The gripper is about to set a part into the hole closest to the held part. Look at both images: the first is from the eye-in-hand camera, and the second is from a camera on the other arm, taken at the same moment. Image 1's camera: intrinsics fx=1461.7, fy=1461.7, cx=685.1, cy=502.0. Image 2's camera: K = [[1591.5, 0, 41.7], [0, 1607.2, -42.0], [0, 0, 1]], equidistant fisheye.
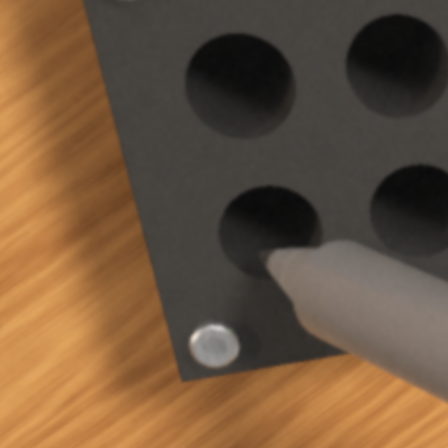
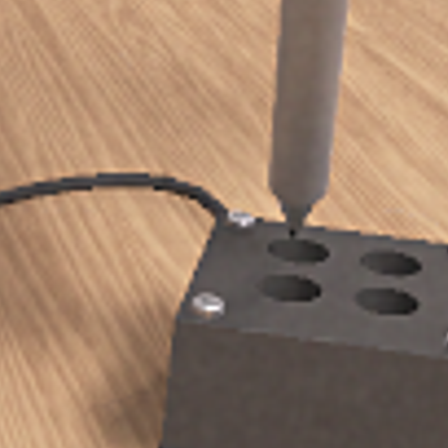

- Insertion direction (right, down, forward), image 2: [-0.06, 0.97, 0.22]
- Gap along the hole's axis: 2.6 mm
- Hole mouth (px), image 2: [298, 250]
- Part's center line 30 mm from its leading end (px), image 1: [400, 319]
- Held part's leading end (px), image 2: [293, 235]
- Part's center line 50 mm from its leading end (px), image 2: [308, 68]

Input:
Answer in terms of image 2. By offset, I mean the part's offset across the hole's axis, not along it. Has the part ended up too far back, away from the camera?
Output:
Yes

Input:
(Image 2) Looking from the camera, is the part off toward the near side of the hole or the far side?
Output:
Far side
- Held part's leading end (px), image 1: [262, 254]

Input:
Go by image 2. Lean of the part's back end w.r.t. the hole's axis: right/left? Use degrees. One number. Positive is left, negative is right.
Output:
1

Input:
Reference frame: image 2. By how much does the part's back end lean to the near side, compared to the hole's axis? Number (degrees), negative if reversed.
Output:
29

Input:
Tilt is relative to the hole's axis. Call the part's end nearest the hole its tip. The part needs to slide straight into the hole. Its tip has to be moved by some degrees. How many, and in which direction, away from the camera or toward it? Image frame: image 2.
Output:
29 degrees, toward the camera.
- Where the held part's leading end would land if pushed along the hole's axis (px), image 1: [261, 247]

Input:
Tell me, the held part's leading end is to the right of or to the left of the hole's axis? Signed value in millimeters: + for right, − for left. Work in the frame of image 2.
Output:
-1.6

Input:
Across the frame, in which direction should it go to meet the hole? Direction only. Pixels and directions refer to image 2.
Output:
right
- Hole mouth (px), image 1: [271, 233]
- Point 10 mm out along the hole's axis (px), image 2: [304, 206]
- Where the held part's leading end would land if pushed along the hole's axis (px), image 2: [291, 246]
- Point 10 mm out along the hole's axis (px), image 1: [277, 263]
